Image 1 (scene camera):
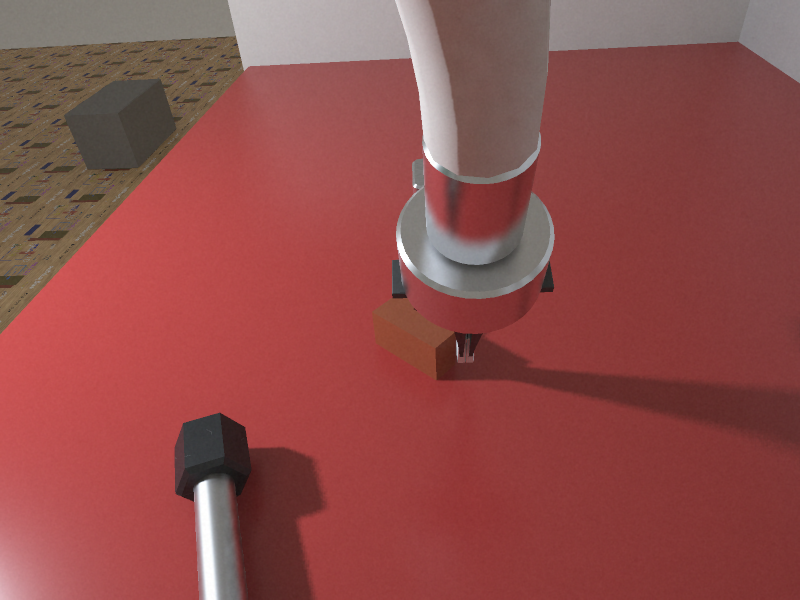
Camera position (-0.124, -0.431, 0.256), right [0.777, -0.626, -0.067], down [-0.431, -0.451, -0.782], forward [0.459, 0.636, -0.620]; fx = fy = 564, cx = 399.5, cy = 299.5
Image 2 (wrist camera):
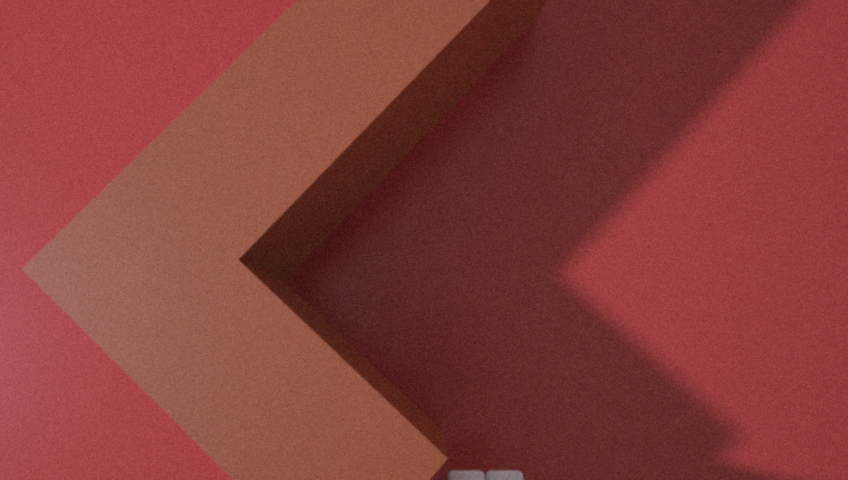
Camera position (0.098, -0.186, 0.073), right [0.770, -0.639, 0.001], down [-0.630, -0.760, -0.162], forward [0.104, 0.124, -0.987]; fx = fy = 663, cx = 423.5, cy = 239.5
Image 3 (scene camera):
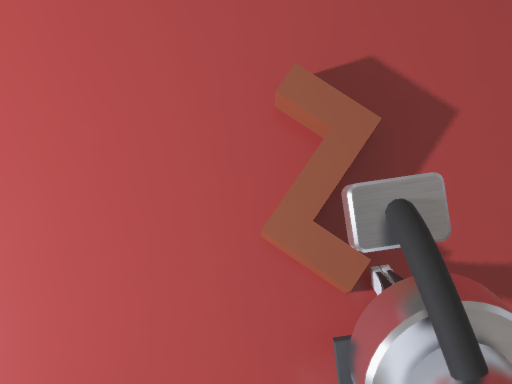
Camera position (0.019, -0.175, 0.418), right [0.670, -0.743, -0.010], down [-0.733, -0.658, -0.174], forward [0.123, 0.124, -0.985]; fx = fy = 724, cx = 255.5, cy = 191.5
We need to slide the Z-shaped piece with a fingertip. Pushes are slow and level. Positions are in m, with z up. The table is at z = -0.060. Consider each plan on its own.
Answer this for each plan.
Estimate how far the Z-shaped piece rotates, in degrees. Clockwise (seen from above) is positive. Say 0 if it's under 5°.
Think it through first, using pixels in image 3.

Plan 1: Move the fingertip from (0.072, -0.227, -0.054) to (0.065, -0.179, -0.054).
Center of mass: (320, 178)
Path: (378, 313) to (314, 271)
Looking along the push, its line passes 0.051 m left of the center of mass.
Pushing on the left turns it clockwise.
Answer: 15

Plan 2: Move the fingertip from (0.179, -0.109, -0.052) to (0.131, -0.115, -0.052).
Center of mass: (320, 178)
Path: (347, 75) to (307, 133)
Looking along the push, its line passes 0.024 m right of the center of mass.
Pushing on the right turns it counterclockwise.
Answer: -12

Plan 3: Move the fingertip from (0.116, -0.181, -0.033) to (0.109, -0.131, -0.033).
Center of mass: (320, 178)
Path: (371, 210) to (304, 166)
Looking along the push, its line passes 0.001 m left of the center of mass.
That leaves almost no lever to turn it.
Answer: 0

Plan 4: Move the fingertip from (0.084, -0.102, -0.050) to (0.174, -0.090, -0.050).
Center of mass: (320, 178)
Path: (246, 170) to (322, 61)
Looking along the push, its line passes 0.044 m left of the center of mass.
Pushing on the left turns it clockwise.
Answer: 26

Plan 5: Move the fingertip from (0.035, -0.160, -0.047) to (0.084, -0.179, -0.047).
Center of mass: (320, 178)
Path: (261, 285) to (335, 248)
Looking along the push, its line passes 0.044 m right of the center of mass.
Pushing on the right turns it counterclockwise.
Answer: -17

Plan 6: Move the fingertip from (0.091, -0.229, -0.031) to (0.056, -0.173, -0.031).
Center of mass: (320, 178)
Path: (406, 291) to (300, 272)
Looking along the push, its line passes 0.063 m left of the center of mass.
Pushing on the left turns it clockwise.
Answer: 24

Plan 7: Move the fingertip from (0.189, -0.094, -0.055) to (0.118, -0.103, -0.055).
Center of mass: (320, 178)
Path: (339, 52) to (281, 136)
Looking along the push, its line passes 0.038 m right of the center of mass.
Pushing on the right turns it counterclockwise.
Answer: -24

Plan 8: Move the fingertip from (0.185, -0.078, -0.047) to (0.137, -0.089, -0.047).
Center of mass: (320, 178)
Path: (319, 37) to (284, 99)
Looking along the push, its line passes 0.046 m right of the center of mass.
Pushing on the right turns it counterclockwise.
Answer: -15
